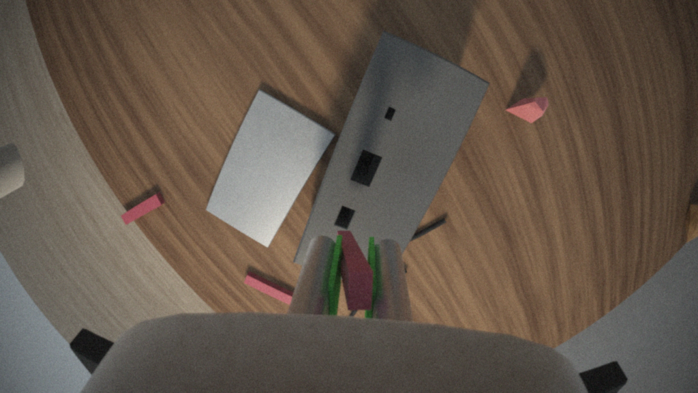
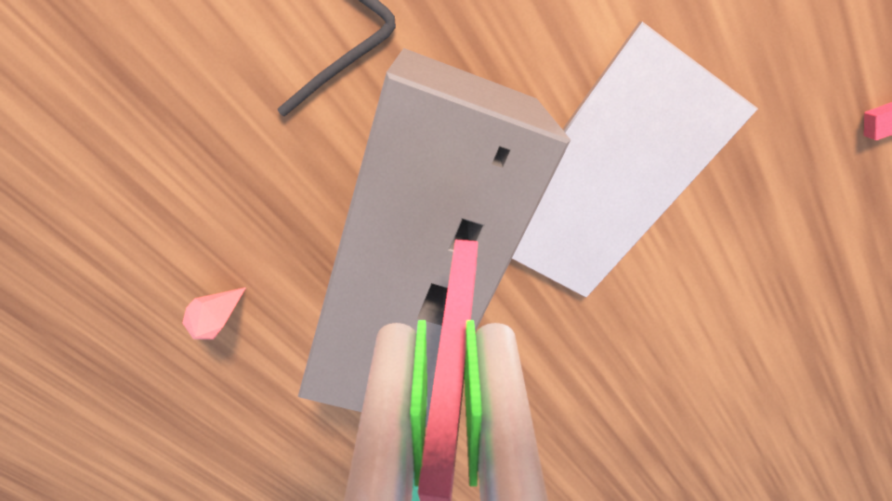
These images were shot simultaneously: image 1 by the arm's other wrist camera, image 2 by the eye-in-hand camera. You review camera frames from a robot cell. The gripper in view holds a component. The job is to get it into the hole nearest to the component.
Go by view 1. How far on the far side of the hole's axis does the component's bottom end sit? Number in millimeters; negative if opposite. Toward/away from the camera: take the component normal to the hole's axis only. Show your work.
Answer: View 1: leading end at (343, 241), hole at (344, 217)
View 2: leading end at (466, 252), hole at (466, 237)
Let g be the gap along the axis, d the offset away from view 1's camera, and s the offset to the right in view 1
s ≈ 0.9 mm
In view 1 it looks 9.2 mm out along the axis: 0.46 g + 0.89 d - 0.01 s = 9.2
In view 2 it looks 3.4 mm out along the axis: 0.48 g - 0.86 d - 0.17 s = 3.4
Solving: g = 13.5 mm, d = 3.4 mm
So: +3.4
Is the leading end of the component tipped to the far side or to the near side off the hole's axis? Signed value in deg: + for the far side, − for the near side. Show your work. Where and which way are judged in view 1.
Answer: If it were straight, the component would be seen about 32° from end-on
It's seen about 12° from end-on
Its rear end leans 32 - 12 = 20° to the near side, so its leading end points to the far side
So: +20
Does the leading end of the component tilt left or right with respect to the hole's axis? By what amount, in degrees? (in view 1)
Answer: left, 5 deg
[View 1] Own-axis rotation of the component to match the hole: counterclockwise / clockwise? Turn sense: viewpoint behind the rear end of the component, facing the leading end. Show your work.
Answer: Across its leading end, its midline runs from (337, 241) to (350, 241)
Matched to the hole, that would run from (337, 239) to (349, 243)
So it's rolled about 20° counterclockwise
So: clockwise
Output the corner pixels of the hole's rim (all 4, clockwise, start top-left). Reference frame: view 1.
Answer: (342, 205), (355, 210), (347, 229), (334, 224)
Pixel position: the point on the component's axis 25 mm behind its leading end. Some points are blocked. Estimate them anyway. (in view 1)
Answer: (349, 258)
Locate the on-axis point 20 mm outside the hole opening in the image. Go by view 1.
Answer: (340, 242)
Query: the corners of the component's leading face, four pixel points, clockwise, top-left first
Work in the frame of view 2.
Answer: (455, 239), (477, 241), (476, 264), (455, 263)
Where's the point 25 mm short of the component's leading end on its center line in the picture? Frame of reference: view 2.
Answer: (454, 348)
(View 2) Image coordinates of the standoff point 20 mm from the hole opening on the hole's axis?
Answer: (469, 279)
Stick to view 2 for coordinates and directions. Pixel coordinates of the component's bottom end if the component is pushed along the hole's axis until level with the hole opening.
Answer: (464, 226)
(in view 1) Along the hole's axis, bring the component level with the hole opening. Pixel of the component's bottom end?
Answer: (345, 225)
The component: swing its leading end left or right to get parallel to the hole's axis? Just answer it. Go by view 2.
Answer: left
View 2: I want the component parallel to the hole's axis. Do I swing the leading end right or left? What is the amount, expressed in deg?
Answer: left, 9 deg
